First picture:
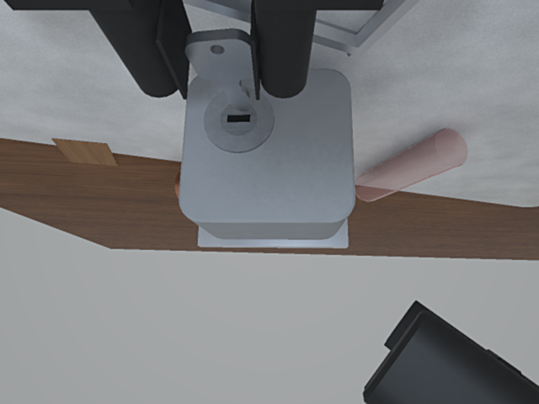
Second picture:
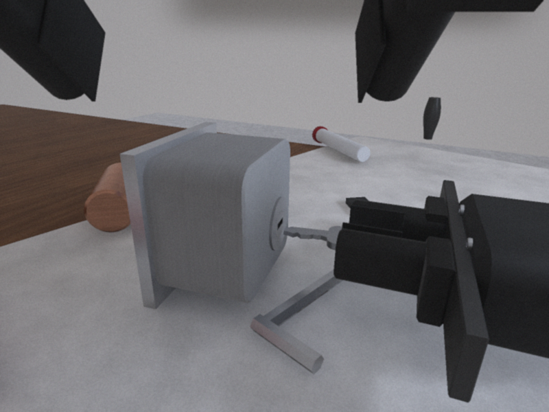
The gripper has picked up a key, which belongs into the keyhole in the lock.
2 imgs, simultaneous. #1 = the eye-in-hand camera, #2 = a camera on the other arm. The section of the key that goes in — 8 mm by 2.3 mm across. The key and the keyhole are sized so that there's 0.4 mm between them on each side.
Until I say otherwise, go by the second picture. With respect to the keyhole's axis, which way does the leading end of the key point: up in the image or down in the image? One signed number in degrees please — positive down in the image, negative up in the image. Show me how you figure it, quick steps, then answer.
Leading end at x=284, y=231
20 mm back along its center line: x=325, y=236
If it were straight, that would be at x=324, y=237
The difference has a component of 1.6 px up in the image
At about 2.12 px/mm, that's 1.6 / 2.12 = 0.8 mm
Its tail end leans asin(0.8 / 20) = 2° that way, so its leading end points down in the image
Final answer: 2

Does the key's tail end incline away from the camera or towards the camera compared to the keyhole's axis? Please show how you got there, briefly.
If it were straight, the key would be seen about 76° from end-on
It's seen about 80° from end-on
Its tail end leans 80 - 76 = 4° away from the camera, so its leading end points towards the camera
Final answer: Away
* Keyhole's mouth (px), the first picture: x=238, y=118
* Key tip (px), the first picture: x=245, y=108
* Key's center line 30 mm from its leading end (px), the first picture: x=223, y=58
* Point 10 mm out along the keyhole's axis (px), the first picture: x=234, y=105
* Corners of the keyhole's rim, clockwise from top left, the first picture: x=227, y=115, x=250, y=114, x=250, y=122, x=226, y=122
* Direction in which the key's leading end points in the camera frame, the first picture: [0.15, 0.24, 0.96]
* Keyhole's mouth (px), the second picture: x=279, y=223
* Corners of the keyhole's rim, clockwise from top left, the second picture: x=282, y=217, x=282, y=222, x=277, y=230, x=277, y=224
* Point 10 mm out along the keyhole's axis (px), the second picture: x=299, y=226
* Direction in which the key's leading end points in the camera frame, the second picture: [-0.97, -0.10, 0.20]
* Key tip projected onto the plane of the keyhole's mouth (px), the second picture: x=278, y=230
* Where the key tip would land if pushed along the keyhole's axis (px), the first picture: x=246, y=112
